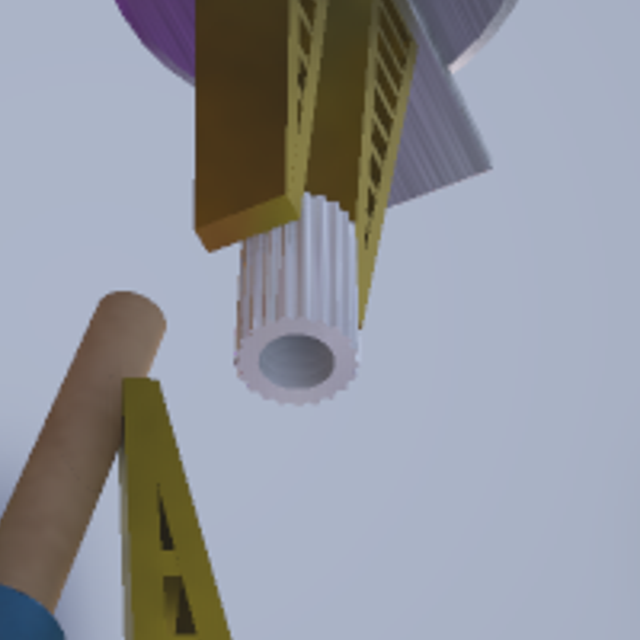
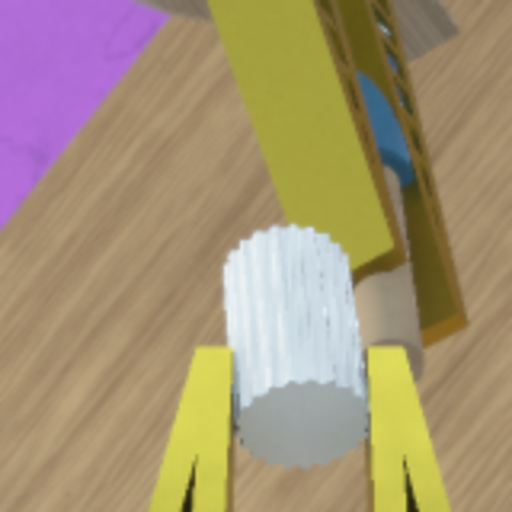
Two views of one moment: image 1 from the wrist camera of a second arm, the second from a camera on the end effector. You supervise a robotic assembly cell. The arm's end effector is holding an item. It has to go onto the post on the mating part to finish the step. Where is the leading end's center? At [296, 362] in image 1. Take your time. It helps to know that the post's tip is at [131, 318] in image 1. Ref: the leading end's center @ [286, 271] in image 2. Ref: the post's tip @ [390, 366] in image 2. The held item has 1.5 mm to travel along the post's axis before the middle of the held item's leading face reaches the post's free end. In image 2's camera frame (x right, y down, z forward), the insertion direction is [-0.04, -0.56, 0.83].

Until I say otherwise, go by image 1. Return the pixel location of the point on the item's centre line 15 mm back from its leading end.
[297, 277]

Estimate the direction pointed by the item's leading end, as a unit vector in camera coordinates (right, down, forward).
[-0.11, 0.67, -0.74]

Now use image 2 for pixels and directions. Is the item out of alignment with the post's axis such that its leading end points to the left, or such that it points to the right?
left

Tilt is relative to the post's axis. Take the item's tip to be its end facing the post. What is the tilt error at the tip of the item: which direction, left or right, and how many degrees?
Left, 3°

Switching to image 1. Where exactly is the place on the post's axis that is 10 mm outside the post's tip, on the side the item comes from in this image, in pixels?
[154, 263]

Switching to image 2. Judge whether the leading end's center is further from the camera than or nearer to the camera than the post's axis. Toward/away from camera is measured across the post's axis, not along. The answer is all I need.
nearer

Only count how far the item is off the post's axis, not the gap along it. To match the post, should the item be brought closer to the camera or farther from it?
Farther

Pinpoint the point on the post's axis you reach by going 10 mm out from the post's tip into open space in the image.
[396, 419]

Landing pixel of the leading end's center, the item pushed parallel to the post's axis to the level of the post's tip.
[286, 264]

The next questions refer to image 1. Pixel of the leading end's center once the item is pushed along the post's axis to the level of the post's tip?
[293, 371]

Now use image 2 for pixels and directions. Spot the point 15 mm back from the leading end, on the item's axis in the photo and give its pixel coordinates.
[297, 368]

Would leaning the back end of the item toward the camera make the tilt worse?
No
